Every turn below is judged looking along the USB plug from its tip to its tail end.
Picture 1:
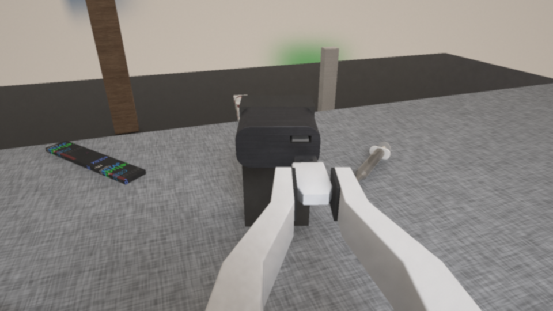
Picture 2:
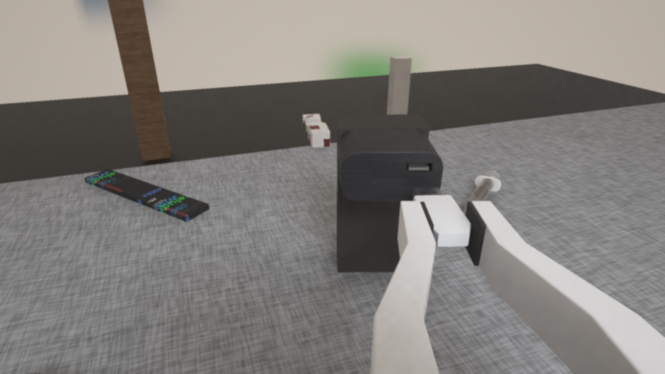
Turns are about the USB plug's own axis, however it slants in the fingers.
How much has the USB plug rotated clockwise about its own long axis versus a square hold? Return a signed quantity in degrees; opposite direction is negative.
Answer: 0
